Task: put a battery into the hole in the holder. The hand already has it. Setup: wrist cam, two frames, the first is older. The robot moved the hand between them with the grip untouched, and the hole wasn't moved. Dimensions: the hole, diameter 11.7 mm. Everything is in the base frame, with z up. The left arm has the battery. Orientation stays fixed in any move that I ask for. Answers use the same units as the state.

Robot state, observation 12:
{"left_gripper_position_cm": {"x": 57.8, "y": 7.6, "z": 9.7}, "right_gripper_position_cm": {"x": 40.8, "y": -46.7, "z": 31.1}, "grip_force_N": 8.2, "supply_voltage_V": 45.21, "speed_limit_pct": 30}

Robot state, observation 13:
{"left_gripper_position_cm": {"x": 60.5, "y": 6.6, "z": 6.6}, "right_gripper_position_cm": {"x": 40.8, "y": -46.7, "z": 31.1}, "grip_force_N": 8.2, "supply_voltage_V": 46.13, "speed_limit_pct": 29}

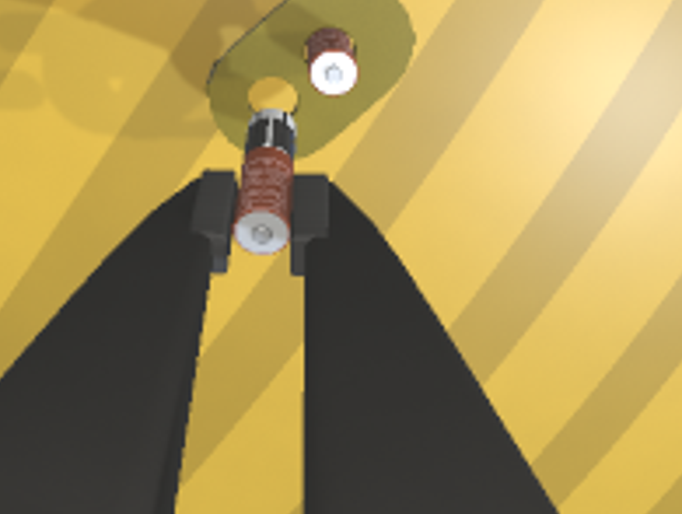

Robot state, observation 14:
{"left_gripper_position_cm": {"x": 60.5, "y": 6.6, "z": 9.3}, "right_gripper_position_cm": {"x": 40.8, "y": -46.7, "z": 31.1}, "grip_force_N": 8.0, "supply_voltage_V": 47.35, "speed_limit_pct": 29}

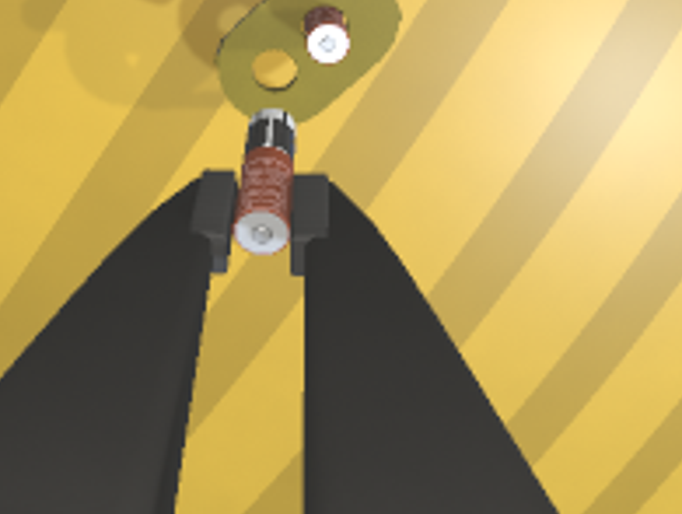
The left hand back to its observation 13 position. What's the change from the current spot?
{"x": 0.0, "y": 0.0, "z": -2.7}
